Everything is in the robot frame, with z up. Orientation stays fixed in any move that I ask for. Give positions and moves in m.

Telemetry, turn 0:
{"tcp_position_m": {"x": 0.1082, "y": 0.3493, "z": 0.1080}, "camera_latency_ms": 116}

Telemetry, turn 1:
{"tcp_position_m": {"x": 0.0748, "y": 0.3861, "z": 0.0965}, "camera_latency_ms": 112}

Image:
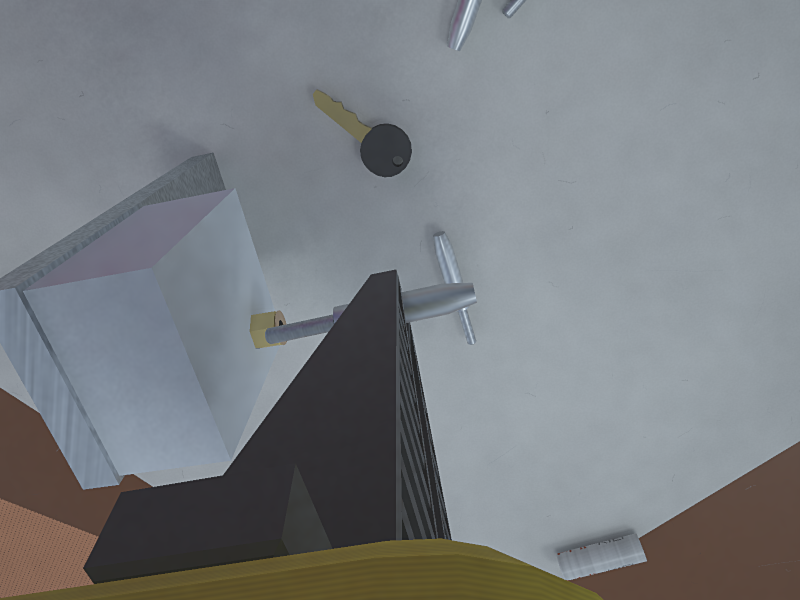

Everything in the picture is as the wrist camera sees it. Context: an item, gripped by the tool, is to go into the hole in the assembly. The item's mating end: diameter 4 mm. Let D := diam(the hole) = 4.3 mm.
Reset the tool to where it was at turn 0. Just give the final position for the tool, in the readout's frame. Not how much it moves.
{"x": 0.1082, "y": 0.3493, "z": 0.1080}
